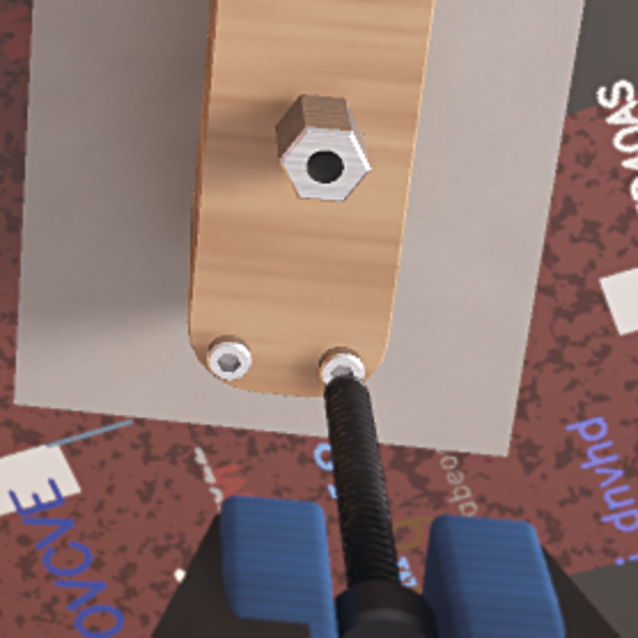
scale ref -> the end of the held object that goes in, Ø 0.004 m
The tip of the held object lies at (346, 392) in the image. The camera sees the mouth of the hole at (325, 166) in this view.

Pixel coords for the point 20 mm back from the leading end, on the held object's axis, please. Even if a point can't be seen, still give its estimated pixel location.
(375, 590)

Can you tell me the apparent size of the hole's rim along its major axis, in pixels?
38 px

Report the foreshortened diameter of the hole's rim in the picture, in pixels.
34 px

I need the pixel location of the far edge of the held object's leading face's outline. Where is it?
(349, 411)

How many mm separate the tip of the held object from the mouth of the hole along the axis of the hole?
34.2 mm

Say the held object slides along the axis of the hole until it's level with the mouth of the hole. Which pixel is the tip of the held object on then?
(315, 180)

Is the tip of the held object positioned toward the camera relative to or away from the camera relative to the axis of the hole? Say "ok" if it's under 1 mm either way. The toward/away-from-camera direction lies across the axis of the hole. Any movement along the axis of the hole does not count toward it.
Away

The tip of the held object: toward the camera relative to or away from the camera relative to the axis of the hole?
Away
